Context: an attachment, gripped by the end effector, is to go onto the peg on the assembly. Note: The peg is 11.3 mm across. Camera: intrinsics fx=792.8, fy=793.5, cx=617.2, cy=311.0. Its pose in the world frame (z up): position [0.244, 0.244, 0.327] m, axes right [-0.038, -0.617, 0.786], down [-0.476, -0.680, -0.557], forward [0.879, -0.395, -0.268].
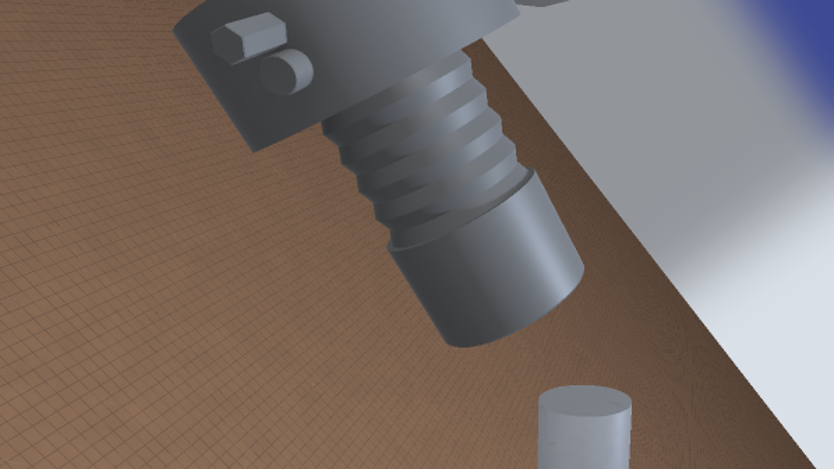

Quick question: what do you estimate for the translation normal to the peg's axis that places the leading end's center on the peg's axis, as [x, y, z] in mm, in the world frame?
[4.6, -6.4, 5.4]

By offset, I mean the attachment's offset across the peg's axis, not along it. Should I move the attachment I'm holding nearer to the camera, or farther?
I should move it farther.

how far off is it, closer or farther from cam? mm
closer, 4.6 mm

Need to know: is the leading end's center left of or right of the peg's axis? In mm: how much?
8.4 mm left

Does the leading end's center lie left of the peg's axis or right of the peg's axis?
Left

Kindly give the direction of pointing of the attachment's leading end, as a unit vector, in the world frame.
[-0.06, -0.97, -0.23]

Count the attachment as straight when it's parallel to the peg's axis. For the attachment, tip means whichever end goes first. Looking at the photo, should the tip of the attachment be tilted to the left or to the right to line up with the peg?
To the left.

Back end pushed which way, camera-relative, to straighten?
Away from the camera.

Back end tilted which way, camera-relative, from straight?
Toward the camera.

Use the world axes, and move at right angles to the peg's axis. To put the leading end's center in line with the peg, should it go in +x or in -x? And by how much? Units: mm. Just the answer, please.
4.6 mm +x

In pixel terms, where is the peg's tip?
(585, 400)

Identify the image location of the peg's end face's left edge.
(538, 399)

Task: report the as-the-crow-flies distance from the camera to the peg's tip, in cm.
9.7 cm

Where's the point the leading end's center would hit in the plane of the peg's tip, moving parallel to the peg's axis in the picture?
(513, 412)

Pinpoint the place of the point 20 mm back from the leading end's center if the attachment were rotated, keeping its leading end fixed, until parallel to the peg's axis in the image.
(516, 116)
